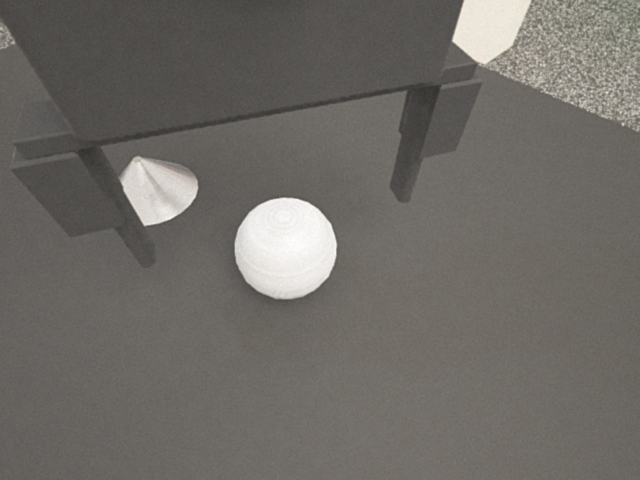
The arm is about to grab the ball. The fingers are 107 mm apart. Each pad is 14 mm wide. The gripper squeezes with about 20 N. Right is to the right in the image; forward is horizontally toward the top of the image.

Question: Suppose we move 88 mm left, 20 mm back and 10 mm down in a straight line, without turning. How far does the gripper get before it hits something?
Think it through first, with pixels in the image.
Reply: Path of the gripper's tip: (282, 223) to (74, 272)
Height above the table: 42 mm to 33 mm
After 37 mm, a finger hits the ball at (319, 215).
Answer: About 37 mm
